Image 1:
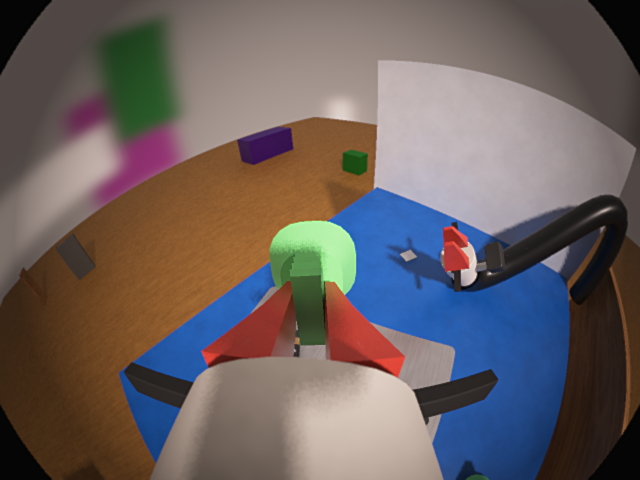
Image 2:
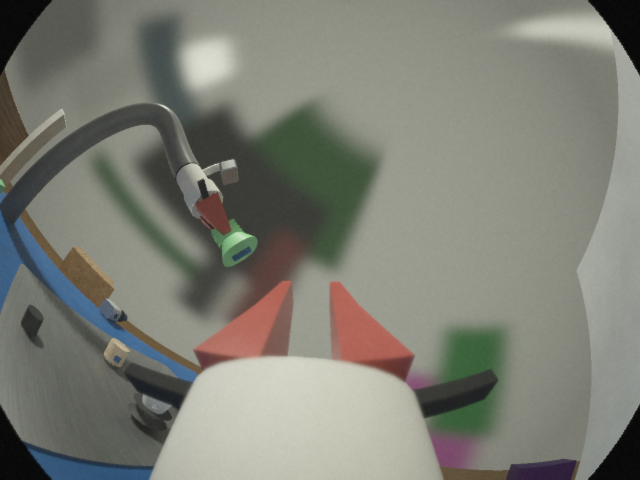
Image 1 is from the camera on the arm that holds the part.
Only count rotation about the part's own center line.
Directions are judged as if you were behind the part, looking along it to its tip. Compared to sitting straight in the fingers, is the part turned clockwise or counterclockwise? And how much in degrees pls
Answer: counterclockwise, 4°
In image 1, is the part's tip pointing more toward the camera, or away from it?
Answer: away
